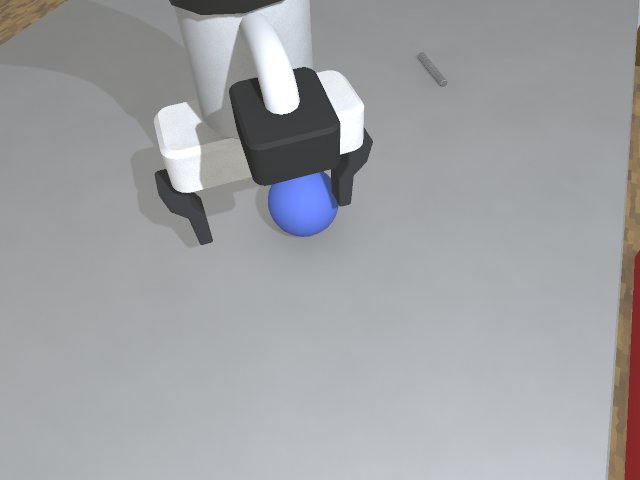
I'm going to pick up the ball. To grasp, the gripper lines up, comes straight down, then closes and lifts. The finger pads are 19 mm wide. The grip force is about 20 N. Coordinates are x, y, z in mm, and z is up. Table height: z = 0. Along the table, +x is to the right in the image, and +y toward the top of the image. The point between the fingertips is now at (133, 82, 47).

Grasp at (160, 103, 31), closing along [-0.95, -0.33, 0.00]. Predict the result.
It's held firmly, and lifts cleanly.
